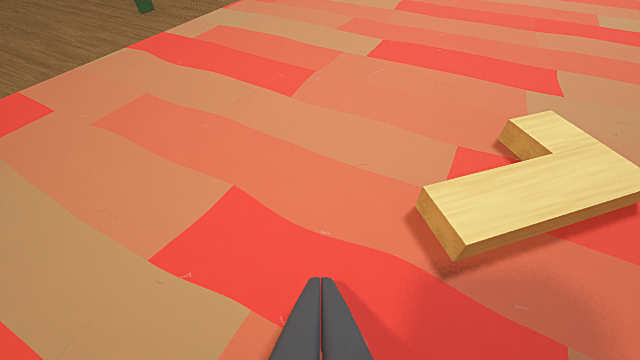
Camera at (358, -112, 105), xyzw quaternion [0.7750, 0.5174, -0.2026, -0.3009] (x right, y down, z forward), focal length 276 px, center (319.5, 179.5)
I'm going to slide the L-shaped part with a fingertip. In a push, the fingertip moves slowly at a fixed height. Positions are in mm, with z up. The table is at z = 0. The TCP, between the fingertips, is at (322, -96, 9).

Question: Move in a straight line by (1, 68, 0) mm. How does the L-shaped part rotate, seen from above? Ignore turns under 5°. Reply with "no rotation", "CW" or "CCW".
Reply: no rotation
